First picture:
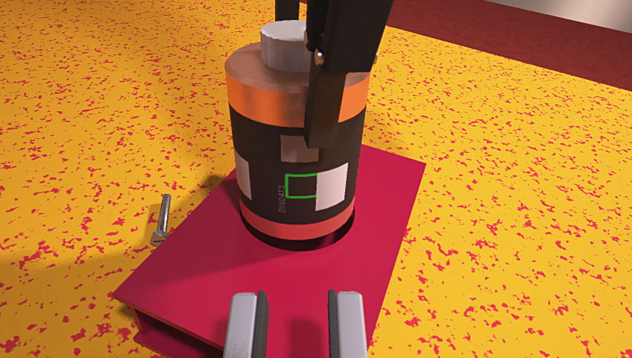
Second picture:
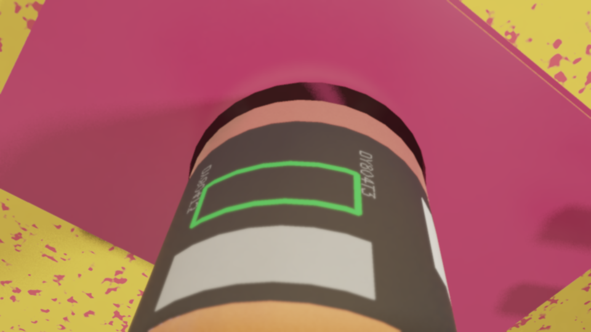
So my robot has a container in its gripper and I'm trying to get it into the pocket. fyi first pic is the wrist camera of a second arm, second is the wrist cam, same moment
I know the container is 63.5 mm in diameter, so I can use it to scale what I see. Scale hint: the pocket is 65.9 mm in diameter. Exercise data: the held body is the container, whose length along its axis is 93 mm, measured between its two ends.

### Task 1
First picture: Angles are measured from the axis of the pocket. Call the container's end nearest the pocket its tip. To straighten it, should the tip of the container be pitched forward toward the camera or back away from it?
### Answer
The tip should be pitched back away from the camera.
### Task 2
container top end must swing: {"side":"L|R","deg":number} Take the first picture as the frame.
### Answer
{"side":"R","deg":3}
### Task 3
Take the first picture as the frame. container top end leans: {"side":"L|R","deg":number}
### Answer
{"side":"L","deg":3}
